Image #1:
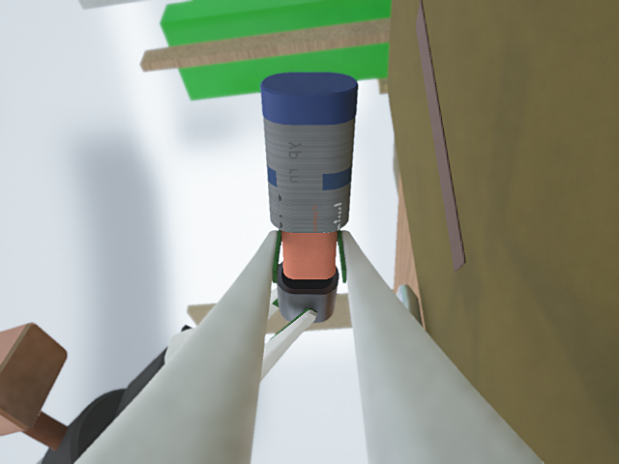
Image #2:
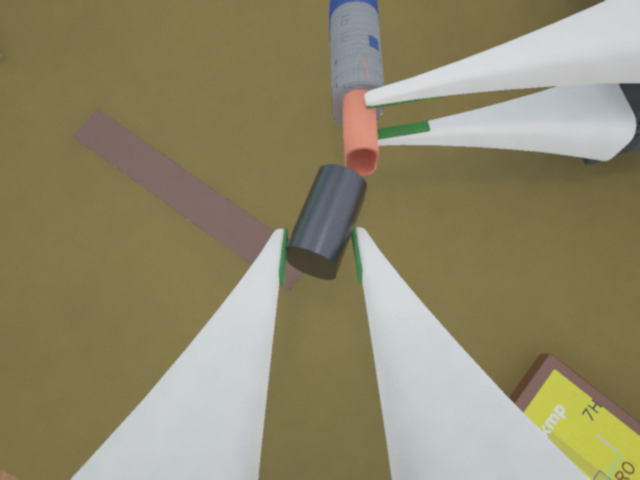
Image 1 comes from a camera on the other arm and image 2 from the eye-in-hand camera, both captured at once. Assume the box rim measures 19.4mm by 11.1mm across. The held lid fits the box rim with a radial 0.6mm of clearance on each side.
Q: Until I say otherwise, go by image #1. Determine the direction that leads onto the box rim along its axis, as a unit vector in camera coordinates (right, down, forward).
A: [0.00, -0.80, -0.60]

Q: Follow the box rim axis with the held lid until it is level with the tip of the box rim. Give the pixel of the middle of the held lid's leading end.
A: [307, 256]

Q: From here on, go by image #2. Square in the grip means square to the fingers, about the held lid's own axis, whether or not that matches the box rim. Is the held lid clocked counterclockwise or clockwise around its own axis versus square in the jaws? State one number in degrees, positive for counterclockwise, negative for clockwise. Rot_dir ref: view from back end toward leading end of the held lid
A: 0

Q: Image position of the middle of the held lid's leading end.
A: [342, 185]

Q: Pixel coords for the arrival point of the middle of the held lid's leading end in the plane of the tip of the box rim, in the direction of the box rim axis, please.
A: [341, 161]

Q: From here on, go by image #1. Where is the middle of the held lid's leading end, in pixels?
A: [307, 274]

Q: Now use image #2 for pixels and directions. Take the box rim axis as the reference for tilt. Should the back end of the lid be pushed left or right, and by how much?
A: Right, 21°

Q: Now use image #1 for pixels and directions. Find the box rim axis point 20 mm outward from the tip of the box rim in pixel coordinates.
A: [309, 307]

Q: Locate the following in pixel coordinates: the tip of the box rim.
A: [309, 269]

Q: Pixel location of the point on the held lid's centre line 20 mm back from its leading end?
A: [307, 295]

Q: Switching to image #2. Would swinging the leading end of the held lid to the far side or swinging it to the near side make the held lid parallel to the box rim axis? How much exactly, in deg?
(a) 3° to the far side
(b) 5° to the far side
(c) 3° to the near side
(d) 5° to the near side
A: c

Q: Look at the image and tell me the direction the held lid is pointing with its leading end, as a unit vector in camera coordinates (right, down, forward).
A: [0.35, -0.87, 0.35]

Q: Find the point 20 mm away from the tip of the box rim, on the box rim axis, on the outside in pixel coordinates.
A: [364, 214]

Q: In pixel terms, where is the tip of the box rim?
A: [361, 162]

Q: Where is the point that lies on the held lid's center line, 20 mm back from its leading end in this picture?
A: [321, 236]

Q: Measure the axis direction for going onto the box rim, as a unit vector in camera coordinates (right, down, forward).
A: [-0.02, -0.93, 0.36]

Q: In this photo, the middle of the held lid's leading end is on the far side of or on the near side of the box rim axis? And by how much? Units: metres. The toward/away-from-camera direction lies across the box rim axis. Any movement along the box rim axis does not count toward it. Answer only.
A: 0.0014 m to the near side
